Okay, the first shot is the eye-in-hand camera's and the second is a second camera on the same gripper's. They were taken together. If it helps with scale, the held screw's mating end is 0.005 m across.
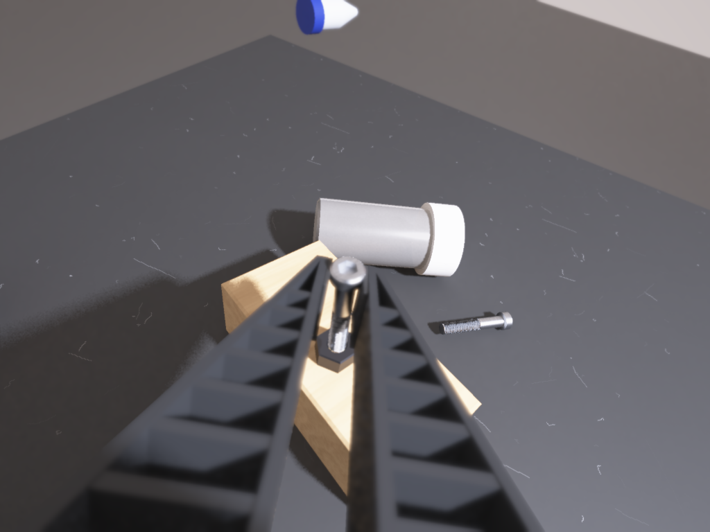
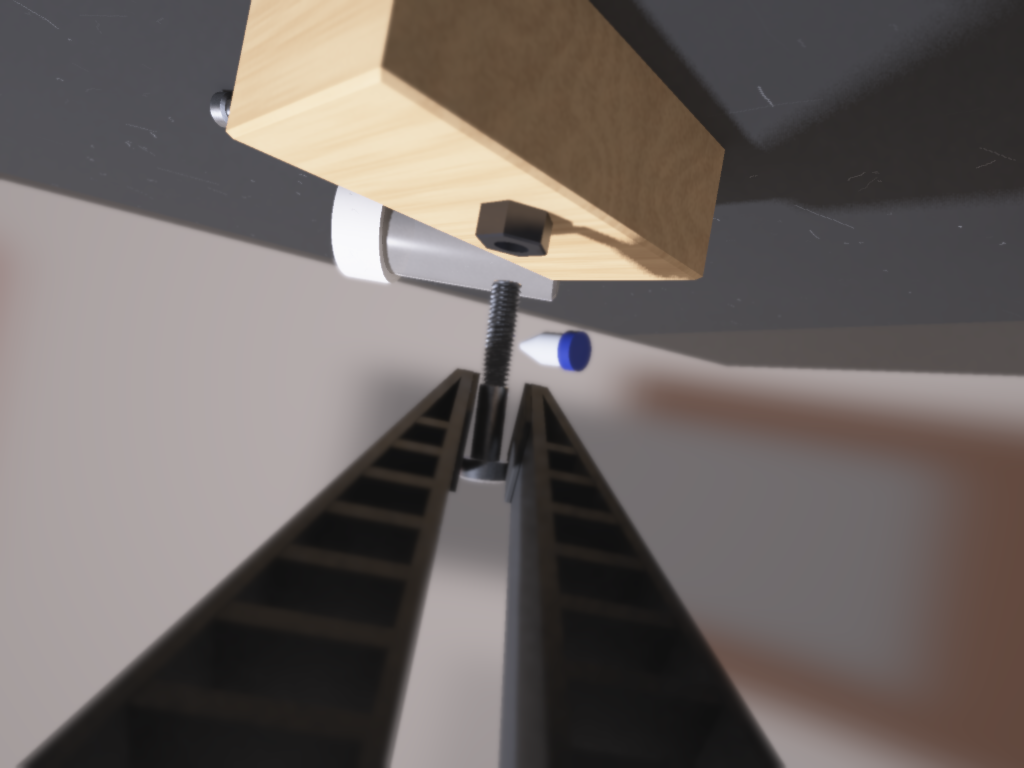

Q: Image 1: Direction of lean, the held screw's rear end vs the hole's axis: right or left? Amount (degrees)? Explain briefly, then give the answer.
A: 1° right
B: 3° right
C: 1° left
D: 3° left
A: Tip at (337, 345)
30 mm back along its center line: (347, 273)
If it were straight, that would be at (354, 273)
The difference has a component of 7.2 px left
At about 4.57 px/mm, that's 7.2 / 4.57 = 1.6 mm
Its rear end leans asin(1.6 / 30) = 3° that way, so its tip points right
Answer: D
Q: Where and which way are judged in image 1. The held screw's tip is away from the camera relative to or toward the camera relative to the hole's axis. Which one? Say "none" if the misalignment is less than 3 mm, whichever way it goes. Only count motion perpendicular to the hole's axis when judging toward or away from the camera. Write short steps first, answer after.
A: Image 1: tip at (337, 345), hole at (337, 343)
Image 2: tip at (507, 283), hole at (511, 247)
Let g be the gap along the axis, d the offset away from image 1's camera, and s the offset to the right in image 1
s ≈ 0.1 mm
In image 1 it looks -0.4 mm out along the axis: 0.54 g + 0.84 d = -0.4
In image 2 it looks 5.7 mm out along the axis: 0.97 g + 0.25 d - 0.02 s = 5.7
Solving: g = 7.2 mm, d = -5.1 mm
Answer: toward
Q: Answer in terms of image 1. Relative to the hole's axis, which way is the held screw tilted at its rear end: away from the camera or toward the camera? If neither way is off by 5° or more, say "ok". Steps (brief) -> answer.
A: If it were straight, the held screw would be seen about 32° from end-on
It's seen about 31° from end-on
Its rear end leans 32 - 31 = 1° toward the camera, so its tip points away from the camera
Answer: ok
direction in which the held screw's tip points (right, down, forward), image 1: [-0.12, 0.66, 0.74]
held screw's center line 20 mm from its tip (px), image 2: (491, 406)
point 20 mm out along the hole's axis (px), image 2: (490, 362)
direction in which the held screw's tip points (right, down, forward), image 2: [0.12, -0.99, 0.04]
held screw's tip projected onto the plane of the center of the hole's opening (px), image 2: (515, 240)
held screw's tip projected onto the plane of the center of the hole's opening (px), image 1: (333, 358)
